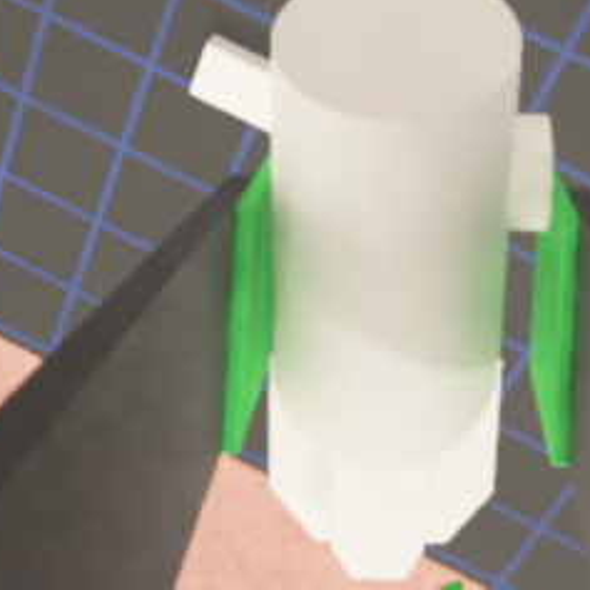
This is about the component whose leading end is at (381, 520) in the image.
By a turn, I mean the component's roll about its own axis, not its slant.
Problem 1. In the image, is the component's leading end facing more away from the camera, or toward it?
away
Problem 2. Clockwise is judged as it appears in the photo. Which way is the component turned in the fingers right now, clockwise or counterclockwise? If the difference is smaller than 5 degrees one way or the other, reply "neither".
neither
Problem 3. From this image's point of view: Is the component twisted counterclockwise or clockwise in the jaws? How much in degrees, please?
0 degrees
